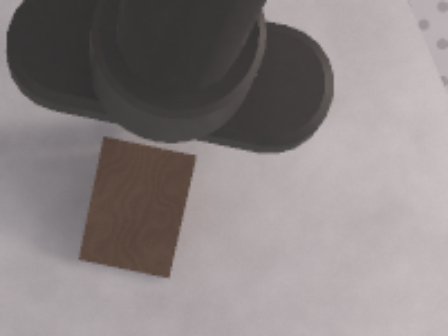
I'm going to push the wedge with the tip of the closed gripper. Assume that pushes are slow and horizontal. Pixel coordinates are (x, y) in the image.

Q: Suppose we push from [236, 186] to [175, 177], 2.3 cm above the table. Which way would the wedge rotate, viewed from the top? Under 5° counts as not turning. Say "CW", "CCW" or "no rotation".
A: CCW
